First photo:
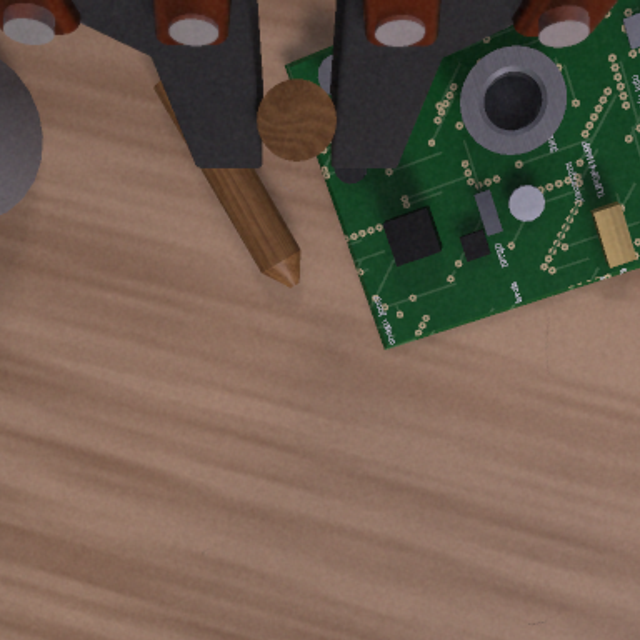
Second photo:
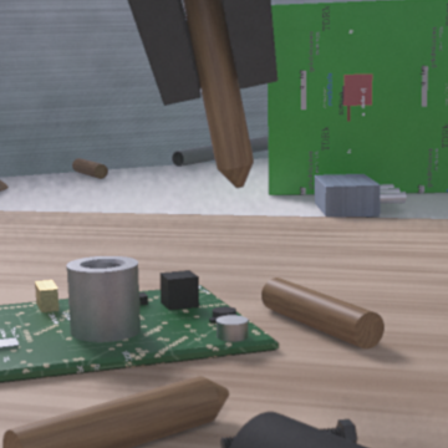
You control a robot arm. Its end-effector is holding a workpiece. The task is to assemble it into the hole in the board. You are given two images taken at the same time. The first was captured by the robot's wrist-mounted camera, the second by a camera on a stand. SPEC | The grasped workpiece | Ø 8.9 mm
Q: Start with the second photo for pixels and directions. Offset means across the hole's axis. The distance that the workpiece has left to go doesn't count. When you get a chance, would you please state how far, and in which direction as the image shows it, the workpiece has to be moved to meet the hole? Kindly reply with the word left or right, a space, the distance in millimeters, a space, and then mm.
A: left 33.2 mm
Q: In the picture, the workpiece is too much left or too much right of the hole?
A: Too much right
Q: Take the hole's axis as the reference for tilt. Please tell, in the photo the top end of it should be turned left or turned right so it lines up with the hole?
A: right
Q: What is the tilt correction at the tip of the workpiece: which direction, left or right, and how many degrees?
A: Left, 10°
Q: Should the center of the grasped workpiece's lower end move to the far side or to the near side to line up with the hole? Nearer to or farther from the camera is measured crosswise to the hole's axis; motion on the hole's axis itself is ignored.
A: Near side
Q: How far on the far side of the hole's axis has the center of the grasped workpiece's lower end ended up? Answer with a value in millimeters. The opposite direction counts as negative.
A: 1.9
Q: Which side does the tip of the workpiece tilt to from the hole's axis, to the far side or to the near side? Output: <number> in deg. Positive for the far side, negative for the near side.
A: 1
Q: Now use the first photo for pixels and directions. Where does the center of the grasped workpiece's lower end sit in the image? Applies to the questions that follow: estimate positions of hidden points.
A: [296, 130]
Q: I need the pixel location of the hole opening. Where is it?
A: [513, 101]
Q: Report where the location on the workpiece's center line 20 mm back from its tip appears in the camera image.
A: [296, 126]
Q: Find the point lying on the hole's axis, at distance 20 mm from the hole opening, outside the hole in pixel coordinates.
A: [516, 98]
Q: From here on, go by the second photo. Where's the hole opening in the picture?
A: [102, 263]
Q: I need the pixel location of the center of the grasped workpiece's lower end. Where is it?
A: [239, 187]
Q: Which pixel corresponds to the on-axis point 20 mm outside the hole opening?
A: [98, 180]
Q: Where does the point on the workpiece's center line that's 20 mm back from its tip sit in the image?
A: [223, 103]
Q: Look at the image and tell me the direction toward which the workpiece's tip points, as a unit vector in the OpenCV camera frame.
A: [0.21, 0.95, 0.22]
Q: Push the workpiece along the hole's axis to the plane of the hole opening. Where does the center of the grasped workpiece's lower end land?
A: [240, 257]
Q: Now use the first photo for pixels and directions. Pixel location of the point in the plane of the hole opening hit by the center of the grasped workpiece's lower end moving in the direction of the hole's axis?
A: [314, 129]
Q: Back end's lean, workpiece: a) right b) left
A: a
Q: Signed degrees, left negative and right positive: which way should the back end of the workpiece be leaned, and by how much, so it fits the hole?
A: -10°
